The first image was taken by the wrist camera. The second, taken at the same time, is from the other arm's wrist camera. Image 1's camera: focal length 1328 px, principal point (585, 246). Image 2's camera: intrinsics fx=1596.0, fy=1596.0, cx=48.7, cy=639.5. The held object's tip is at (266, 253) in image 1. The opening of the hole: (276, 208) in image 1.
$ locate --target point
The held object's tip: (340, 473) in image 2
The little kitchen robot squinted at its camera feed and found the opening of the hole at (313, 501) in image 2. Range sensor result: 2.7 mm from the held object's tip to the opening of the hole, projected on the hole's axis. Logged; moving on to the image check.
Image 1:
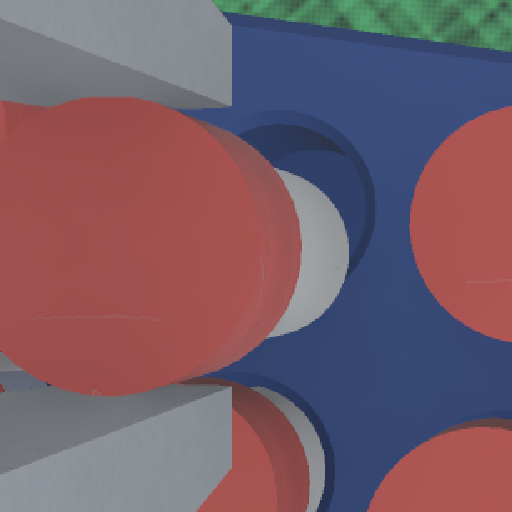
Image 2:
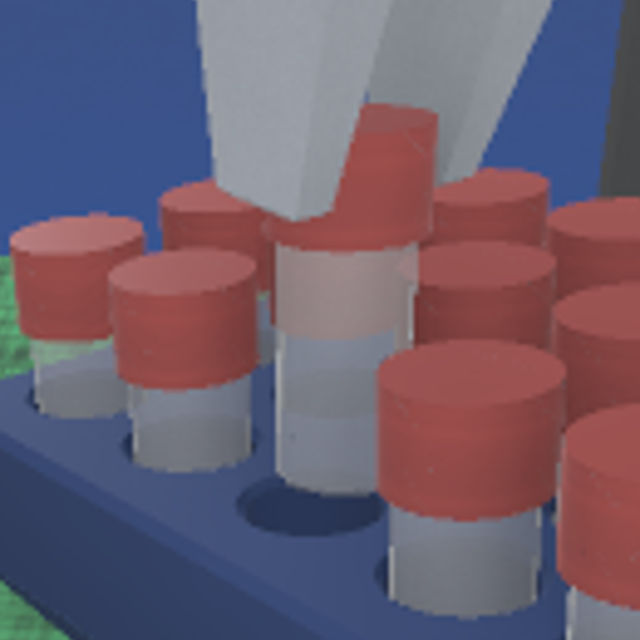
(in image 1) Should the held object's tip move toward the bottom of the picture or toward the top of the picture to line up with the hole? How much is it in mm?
up, 5.3 mm

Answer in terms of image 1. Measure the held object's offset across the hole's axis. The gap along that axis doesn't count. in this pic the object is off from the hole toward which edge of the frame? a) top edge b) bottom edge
b

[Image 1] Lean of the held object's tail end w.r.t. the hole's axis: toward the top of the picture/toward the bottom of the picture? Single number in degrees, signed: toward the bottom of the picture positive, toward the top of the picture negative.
+3

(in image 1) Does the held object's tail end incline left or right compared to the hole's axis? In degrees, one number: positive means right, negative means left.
0

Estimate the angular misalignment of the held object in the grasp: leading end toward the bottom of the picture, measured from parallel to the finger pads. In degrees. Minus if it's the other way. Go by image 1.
+1

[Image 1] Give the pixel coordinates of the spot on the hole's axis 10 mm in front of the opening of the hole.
(254, 199)

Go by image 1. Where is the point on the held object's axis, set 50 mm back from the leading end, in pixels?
(110, 245)

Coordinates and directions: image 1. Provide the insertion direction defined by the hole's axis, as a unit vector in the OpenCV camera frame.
[0.00, 0.07, 1.00]

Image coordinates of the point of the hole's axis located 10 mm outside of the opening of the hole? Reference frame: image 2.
(312, 438)

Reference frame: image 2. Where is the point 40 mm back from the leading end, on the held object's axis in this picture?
(348, 197)

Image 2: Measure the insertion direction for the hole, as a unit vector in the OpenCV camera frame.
[0.10, 0.86, 0.49]

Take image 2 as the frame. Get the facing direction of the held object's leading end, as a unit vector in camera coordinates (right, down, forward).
[0.05, 0.89, 0.46]

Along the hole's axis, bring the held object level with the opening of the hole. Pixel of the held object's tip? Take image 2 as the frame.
(340, 490)

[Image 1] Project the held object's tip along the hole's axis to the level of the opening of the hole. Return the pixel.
(272, 254)
